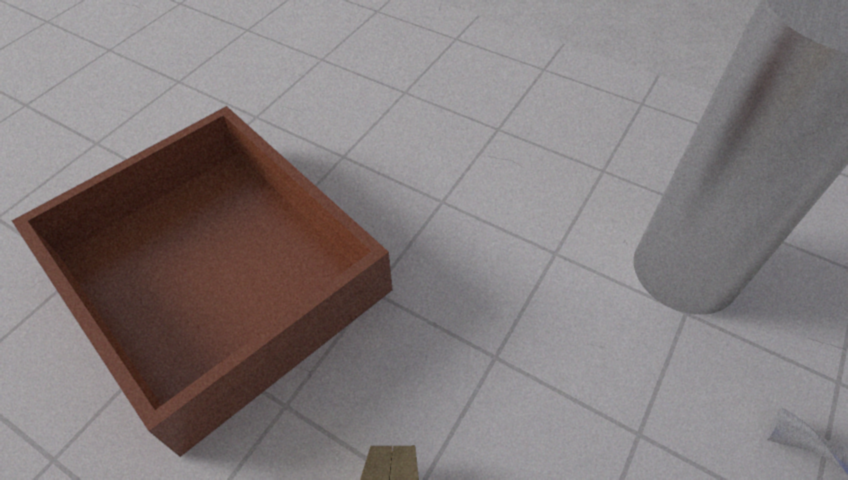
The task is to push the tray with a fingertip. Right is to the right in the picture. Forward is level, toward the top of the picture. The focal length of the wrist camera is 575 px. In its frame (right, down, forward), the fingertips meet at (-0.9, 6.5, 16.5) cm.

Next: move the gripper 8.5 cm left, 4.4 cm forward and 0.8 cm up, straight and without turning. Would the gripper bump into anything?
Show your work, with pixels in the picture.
Path of the gripper's tip: (393, 464) to (133, 316)
Height above the table: 0.5 cm to 1.4 cm
After 4.2 cm, a finger hits the tray at (249, 377).
Answer: Yes.
